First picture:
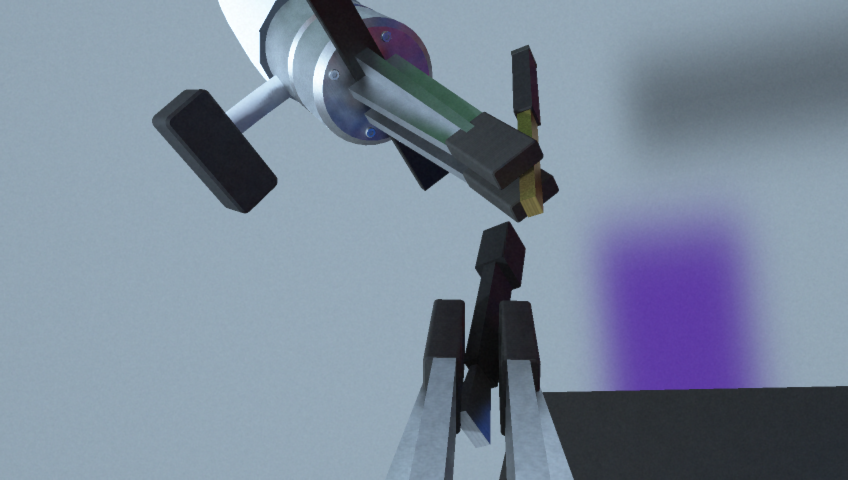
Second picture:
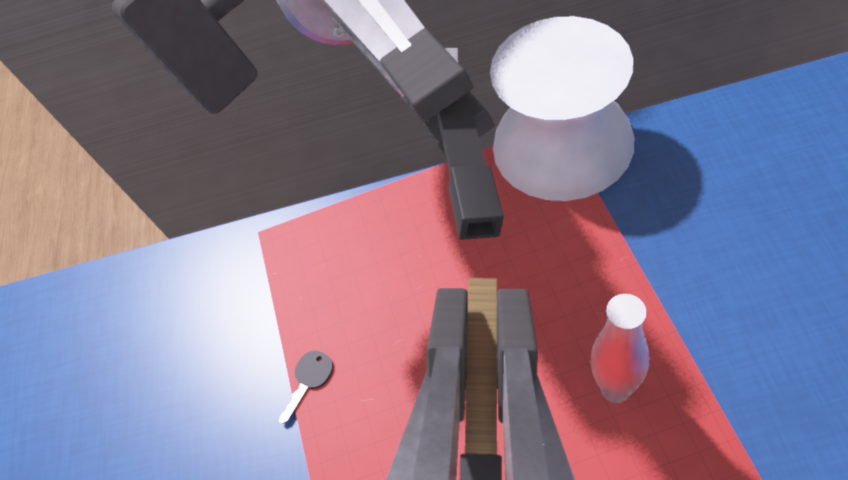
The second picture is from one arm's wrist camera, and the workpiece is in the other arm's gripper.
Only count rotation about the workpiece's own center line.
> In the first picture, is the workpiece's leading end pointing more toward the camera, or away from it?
away

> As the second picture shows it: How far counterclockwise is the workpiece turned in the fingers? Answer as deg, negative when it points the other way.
-29

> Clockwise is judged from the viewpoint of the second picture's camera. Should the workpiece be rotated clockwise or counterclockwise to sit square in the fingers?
counterclockwise

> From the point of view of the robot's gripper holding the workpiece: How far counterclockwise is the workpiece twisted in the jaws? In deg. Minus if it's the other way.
+29
